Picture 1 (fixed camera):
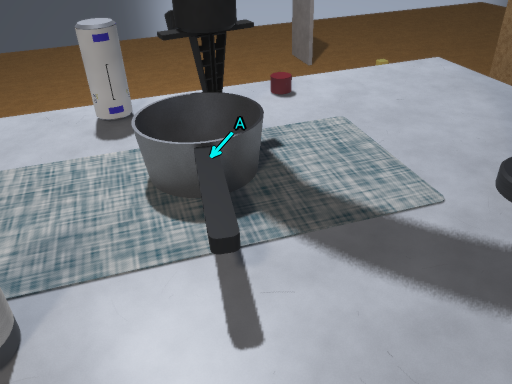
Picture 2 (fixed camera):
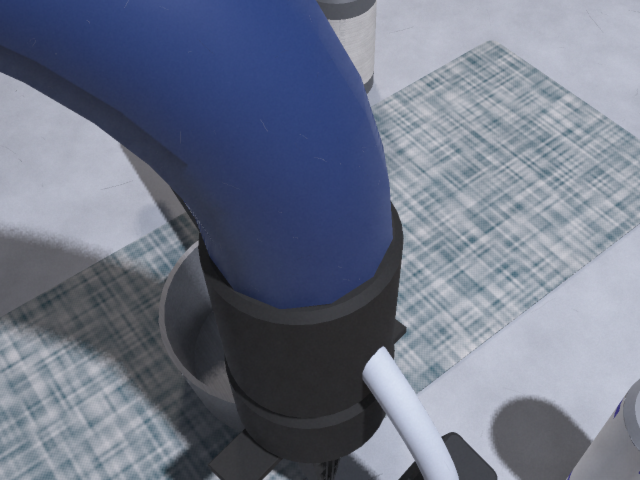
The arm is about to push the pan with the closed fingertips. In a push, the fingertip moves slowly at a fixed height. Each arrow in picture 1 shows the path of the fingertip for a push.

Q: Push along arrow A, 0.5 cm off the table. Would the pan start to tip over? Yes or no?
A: No
